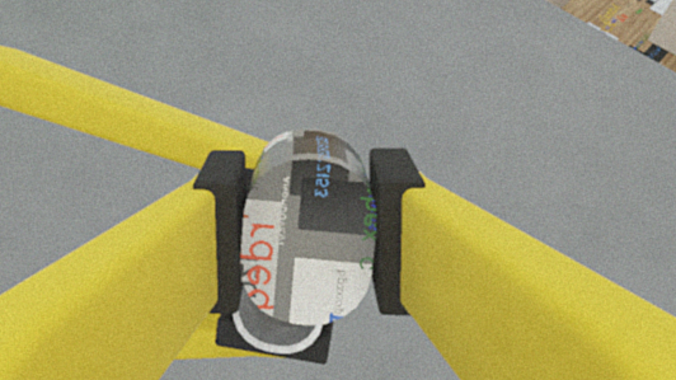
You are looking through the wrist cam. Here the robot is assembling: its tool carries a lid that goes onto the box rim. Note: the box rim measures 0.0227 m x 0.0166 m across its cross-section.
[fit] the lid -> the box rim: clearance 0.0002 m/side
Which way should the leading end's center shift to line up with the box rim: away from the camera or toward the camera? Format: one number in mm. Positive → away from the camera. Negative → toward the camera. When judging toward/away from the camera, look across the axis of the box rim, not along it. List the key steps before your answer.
Leading end at (307, 200), box rim at (279, 294)
Gap along the axis ≈ 1.1 mm
Pushed straight on, it lands at (307, 198)
Its miss has a component of 99.0 px toward the camera
Scale that way ≈ 5.33 px/mm
Offset = 99.0 / 5.33 = 18.6 mm
So: 18.6
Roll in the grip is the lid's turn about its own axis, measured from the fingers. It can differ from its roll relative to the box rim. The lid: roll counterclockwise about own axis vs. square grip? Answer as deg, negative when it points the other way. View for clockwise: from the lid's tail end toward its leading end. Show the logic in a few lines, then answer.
Across its leading end, its midline runs from (251, 195) to (363, 205)
Square in the fingers, that would run from (251, 200) to (363, 200)
So it's rolled about 5° clockwise
So: -5
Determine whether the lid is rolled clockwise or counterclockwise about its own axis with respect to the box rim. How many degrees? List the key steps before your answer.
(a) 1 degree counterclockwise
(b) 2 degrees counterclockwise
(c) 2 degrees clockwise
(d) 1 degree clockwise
Across its leading end, its midline runs from (251, 195) to (363, 205)
Matched to the box rim, that would run from (252, 193) to (363, 206)
So it's rolled about 2° counterclockwise
So: b
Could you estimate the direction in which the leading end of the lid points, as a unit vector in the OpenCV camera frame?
[0.13, -0.23, 0.96]
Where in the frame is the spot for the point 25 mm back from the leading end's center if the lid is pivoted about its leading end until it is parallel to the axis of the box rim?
(290, 239)
